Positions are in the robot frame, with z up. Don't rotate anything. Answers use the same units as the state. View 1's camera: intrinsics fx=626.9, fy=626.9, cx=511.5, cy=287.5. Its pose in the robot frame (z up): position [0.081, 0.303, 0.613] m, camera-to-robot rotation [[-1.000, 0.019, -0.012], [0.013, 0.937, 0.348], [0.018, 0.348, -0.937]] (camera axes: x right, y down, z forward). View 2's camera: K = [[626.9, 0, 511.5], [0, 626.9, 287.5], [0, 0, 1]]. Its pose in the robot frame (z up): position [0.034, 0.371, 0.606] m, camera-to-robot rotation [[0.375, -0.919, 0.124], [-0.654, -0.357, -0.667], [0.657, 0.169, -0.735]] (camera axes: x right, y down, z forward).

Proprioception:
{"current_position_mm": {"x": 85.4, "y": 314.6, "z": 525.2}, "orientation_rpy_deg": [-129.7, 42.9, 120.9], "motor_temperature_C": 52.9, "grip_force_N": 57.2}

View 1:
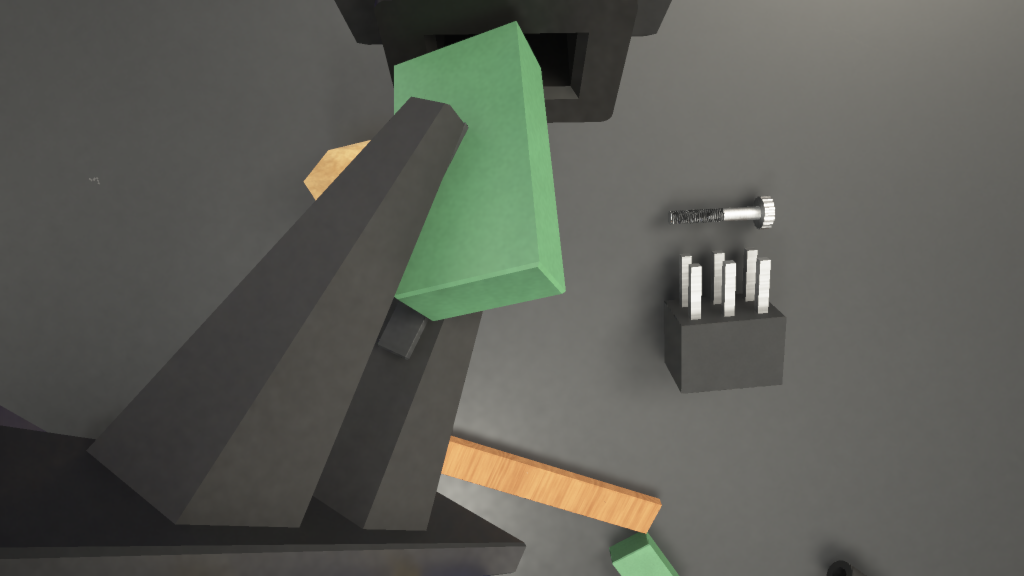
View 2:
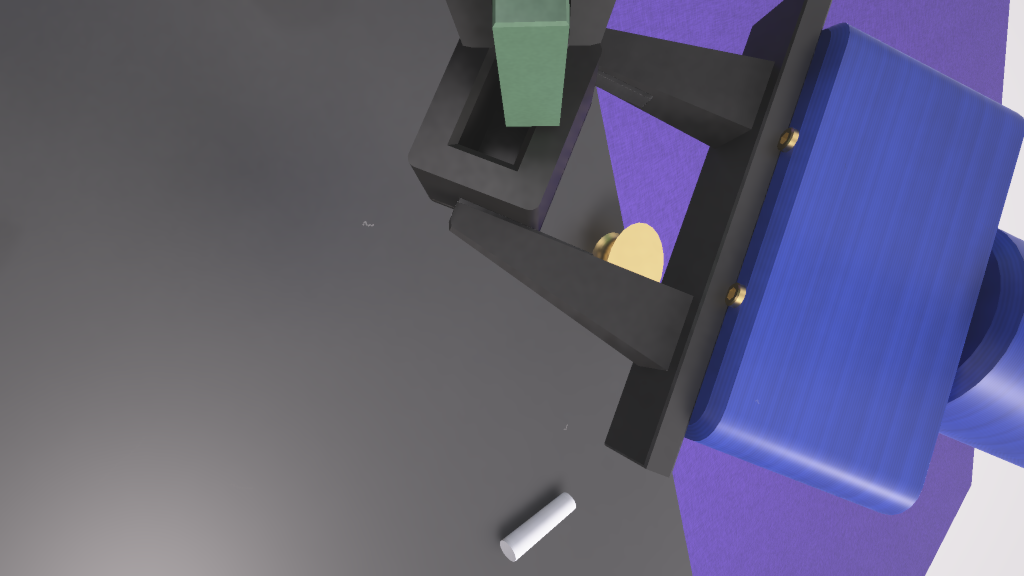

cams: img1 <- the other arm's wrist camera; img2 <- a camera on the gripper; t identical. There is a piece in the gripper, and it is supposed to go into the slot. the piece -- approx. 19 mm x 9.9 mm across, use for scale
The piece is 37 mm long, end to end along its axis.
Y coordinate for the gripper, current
314.6
